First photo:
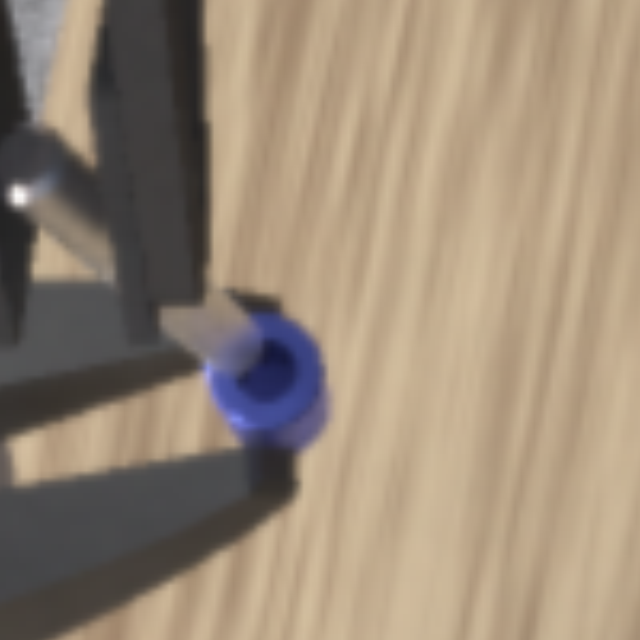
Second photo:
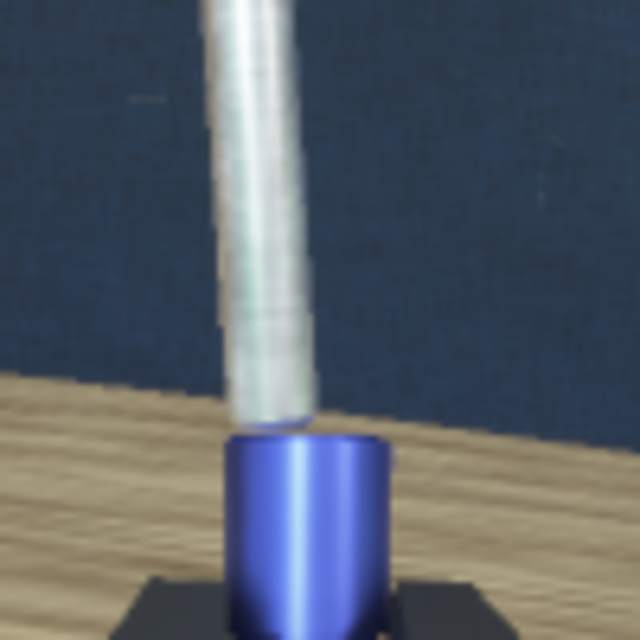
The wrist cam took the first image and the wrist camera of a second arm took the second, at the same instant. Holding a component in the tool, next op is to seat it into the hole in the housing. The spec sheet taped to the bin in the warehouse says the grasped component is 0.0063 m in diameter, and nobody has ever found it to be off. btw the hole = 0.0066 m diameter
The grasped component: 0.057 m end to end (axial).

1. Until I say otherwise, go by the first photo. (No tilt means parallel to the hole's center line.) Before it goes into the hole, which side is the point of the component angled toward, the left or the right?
It's angled toward the right.
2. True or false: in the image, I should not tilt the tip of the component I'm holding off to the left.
False
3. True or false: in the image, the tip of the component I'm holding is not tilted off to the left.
True
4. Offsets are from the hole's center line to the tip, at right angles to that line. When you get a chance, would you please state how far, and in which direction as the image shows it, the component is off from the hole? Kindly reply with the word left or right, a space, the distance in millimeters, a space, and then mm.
left 3.1 mm
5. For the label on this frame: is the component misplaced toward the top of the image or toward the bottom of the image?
Top
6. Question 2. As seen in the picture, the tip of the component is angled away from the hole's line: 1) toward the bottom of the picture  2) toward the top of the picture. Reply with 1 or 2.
1
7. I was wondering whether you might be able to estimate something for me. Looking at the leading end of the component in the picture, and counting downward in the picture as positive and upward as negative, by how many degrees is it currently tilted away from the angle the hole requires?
+3°
